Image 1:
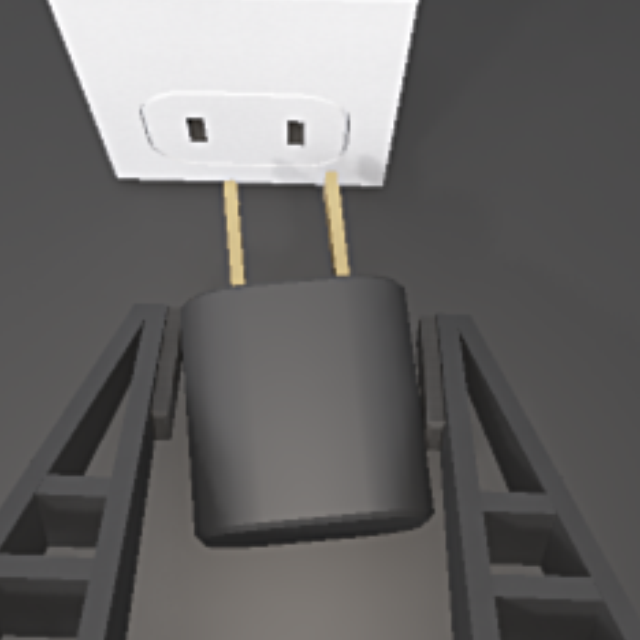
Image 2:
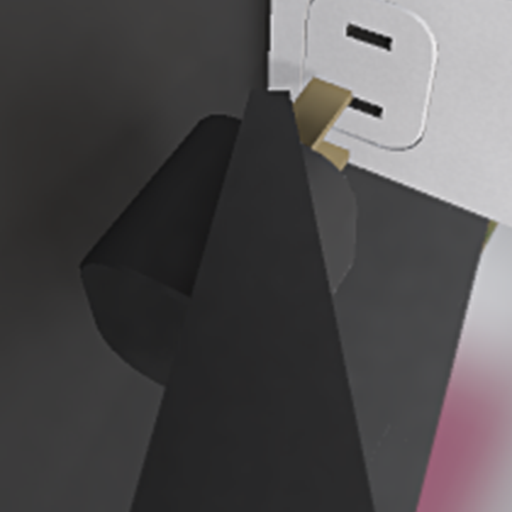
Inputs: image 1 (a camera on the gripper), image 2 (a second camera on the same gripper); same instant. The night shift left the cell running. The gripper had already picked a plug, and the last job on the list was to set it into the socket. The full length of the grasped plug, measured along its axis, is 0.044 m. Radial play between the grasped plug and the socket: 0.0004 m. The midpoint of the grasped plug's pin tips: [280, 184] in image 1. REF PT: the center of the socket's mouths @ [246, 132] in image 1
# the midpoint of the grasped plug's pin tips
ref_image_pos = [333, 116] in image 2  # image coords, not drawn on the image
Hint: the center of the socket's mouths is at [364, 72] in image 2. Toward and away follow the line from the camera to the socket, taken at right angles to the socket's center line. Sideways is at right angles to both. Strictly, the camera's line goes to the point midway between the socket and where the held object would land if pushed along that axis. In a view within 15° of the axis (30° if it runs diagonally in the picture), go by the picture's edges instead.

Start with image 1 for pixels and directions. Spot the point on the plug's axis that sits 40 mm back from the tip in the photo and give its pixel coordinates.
[311, 500]
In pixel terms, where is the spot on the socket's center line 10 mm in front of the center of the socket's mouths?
[242, 204]
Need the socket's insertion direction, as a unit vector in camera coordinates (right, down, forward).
[0.04, -0.95, 0.32]
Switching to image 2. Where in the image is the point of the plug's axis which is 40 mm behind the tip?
[183, 322]
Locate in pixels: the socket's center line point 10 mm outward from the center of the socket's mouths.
[333, 109]
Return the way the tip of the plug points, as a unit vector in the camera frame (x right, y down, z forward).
[0.52, -0.67, 0.54]
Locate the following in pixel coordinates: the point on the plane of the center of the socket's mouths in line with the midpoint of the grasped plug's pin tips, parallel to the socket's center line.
[352, 93]
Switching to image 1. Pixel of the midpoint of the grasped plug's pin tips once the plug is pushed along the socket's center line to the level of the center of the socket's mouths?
[282, 138]
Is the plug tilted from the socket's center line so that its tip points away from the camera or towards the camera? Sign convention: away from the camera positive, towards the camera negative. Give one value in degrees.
0
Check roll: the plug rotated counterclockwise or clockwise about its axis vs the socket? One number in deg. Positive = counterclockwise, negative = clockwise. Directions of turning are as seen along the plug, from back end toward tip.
0
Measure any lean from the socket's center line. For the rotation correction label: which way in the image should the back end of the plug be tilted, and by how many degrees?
Left, 7°
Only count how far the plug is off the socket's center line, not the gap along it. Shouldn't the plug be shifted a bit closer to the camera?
Yes
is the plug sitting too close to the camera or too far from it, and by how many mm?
too far from the camera, 1.3 mm
